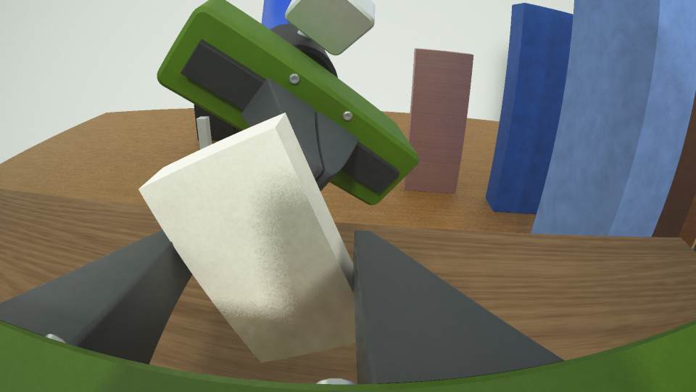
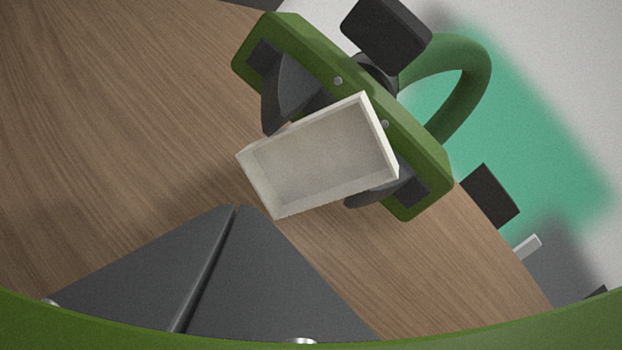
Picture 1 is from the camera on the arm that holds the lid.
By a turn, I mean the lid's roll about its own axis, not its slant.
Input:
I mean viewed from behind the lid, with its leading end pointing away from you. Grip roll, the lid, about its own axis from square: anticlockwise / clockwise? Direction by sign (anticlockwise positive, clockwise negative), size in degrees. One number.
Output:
21.9
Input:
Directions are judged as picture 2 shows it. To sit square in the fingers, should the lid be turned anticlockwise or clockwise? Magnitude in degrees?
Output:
21.9° anticlockwise
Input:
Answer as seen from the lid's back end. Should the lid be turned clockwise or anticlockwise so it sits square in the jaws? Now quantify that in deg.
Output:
21.9° clockwise
